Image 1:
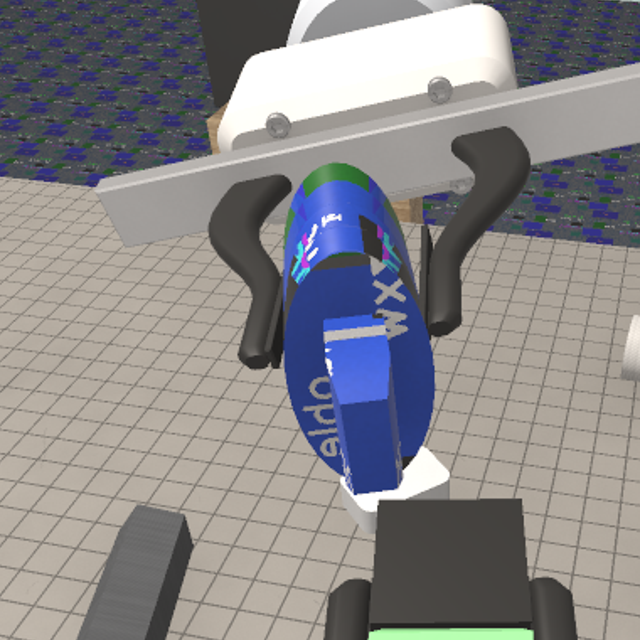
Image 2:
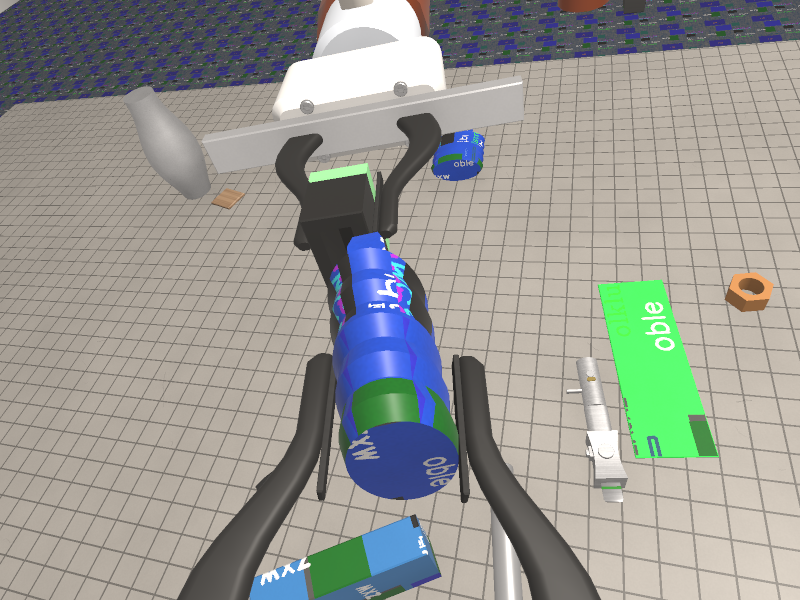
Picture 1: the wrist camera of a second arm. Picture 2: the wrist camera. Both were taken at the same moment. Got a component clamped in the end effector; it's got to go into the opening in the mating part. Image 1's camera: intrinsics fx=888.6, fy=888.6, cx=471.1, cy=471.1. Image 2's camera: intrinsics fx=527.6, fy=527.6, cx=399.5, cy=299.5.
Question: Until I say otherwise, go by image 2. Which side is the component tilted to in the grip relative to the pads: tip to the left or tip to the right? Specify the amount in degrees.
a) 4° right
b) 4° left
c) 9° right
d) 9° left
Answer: d
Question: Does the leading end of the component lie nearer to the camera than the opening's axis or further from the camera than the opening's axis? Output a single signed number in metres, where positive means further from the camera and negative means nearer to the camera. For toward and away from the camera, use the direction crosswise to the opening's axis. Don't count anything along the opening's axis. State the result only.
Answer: -0.0131
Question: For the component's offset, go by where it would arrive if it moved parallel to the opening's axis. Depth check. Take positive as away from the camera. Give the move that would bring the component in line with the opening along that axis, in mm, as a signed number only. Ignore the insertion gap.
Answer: +13.1
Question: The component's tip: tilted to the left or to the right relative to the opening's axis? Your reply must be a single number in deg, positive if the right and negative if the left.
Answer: -10
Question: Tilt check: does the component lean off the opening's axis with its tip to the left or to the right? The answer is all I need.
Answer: Left
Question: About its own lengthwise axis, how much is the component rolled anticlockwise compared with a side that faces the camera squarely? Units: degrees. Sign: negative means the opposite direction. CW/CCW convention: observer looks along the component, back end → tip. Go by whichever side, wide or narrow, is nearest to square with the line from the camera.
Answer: 5
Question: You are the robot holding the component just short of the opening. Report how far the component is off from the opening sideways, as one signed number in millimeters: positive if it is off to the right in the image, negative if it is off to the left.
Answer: +6.5 mm
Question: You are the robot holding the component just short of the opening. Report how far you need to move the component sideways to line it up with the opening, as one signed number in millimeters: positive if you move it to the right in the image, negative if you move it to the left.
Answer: -6.5 mm
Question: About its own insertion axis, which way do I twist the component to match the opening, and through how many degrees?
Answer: Counterclockwise, through 2 degrees.
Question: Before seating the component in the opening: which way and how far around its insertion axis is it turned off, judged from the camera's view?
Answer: clockwise 2°
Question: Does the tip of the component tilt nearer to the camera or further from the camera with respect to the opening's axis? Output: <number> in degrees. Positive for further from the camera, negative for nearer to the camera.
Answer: -4
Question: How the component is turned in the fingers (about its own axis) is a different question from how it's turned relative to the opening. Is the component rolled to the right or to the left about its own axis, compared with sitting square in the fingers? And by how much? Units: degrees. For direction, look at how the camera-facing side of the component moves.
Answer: 10° left
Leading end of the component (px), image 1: (370, 448)
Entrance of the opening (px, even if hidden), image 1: (450, 572)
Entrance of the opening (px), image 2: (345, 259)
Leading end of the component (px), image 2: (371, 256)
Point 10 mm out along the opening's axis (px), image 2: (342, 284)
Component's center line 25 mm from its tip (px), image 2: (384, 340)
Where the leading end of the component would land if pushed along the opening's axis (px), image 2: (374, 224)
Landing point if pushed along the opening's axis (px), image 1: (364, 522)
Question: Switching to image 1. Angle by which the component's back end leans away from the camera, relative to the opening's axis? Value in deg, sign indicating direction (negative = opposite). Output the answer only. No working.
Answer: 7
